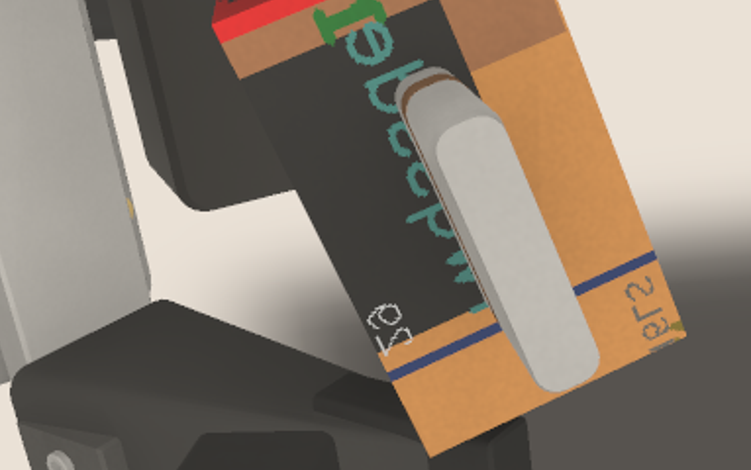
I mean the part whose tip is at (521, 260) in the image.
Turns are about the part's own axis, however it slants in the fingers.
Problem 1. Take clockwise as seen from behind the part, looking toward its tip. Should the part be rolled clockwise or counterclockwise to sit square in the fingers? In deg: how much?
counterclockwise, 16.1°
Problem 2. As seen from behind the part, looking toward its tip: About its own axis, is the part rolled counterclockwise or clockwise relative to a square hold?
clockwise
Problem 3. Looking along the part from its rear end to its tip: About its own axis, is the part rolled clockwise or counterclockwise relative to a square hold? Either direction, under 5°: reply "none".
clockwise
